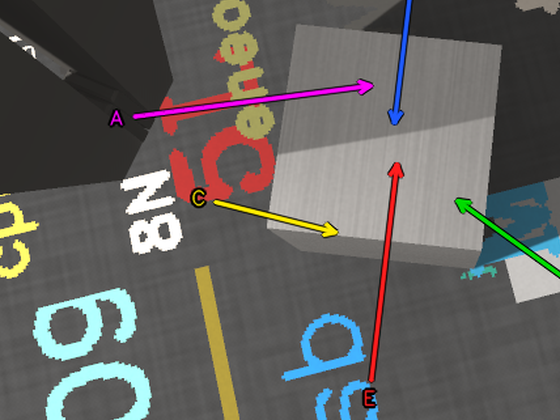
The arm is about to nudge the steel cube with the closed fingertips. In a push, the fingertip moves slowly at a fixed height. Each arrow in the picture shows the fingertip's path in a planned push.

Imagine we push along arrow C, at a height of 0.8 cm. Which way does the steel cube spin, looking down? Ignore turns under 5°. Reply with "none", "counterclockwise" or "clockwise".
counterclockwise
